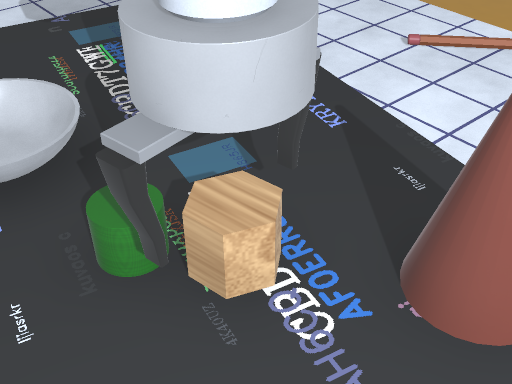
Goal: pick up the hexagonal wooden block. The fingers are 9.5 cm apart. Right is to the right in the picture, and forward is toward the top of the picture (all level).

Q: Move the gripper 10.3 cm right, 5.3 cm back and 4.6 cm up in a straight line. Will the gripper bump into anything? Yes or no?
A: Yes
